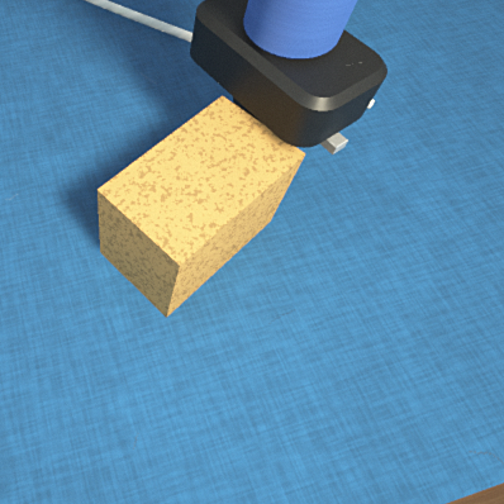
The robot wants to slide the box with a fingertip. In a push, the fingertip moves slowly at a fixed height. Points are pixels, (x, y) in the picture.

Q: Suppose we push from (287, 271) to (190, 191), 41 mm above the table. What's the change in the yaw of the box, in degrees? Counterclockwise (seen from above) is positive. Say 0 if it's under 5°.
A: 0
